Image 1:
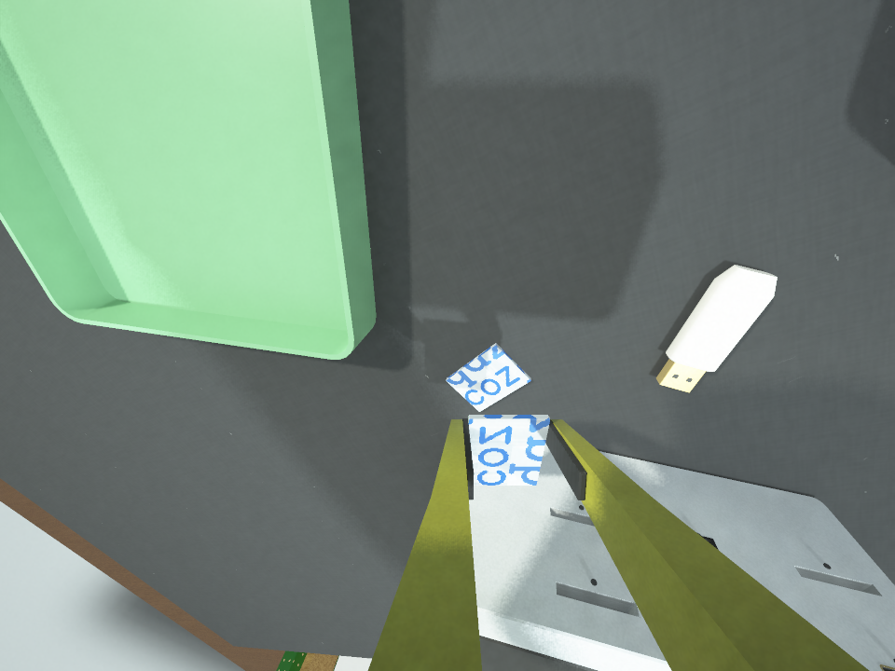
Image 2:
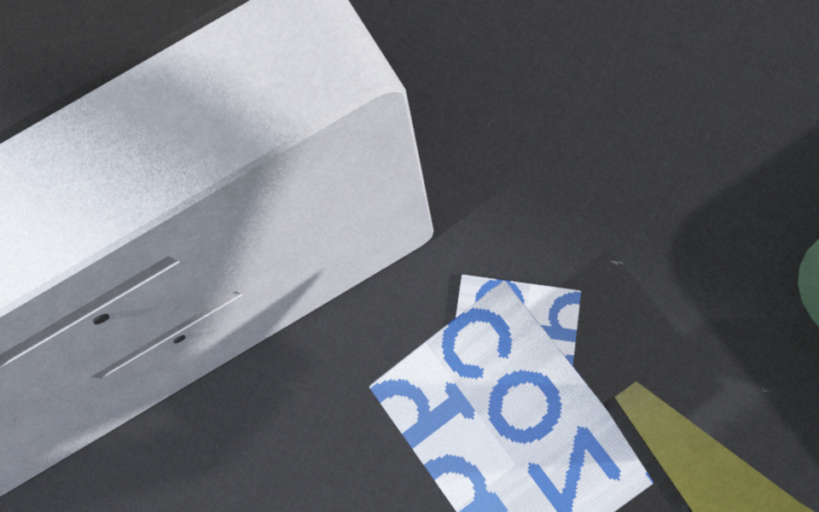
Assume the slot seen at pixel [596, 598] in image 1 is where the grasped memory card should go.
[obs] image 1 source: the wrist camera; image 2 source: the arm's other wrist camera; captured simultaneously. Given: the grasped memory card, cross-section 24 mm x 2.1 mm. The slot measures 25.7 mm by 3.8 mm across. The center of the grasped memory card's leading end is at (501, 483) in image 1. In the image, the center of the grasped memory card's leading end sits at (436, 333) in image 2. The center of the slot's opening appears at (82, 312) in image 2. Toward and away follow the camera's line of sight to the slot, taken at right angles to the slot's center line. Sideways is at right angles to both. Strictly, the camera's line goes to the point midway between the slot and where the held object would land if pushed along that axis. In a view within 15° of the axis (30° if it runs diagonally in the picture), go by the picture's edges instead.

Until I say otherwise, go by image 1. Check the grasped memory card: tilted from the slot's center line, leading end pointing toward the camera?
no
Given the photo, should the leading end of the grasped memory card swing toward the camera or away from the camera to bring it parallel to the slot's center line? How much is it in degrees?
toward, 4°
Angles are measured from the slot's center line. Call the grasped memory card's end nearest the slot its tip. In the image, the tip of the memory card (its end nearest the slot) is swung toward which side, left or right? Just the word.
right
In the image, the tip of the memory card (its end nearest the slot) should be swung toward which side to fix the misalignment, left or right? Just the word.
left
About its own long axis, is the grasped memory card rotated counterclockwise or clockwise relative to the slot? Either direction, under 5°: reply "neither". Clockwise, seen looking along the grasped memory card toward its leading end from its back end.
counterclockwise
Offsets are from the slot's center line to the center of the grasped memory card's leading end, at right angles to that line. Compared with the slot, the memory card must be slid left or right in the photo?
Right
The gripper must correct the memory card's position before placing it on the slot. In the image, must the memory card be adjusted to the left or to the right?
To the right
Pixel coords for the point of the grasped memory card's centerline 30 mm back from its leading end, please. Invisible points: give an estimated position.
(508, 421)
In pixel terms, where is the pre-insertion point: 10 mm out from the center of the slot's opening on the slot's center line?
(606, 584)
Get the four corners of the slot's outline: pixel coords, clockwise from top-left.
(555, 581), (636, 603), (639, 617), (556, 594)
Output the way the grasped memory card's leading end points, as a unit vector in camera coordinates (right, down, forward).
[0.01, 0.86, 0.52]
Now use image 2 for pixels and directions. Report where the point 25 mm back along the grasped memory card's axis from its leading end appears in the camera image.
(550, 486)
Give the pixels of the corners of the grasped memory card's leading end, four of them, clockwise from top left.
(368, 386), (503, 279), (505, 281), (372, 385)
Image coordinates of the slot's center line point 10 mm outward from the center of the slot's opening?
(117, 384)
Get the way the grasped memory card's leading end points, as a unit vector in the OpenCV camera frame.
[-0.59, -0.77, 0.24]
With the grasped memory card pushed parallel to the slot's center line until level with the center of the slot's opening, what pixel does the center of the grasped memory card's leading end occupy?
(357, 201)
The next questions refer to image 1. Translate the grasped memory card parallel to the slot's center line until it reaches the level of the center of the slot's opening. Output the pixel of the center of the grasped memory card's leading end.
(491, 520)
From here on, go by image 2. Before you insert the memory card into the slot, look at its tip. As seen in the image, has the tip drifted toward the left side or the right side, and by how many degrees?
The left side, 5 degrees
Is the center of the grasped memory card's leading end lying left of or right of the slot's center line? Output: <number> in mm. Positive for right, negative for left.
+38.3
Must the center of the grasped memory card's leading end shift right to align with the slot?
no
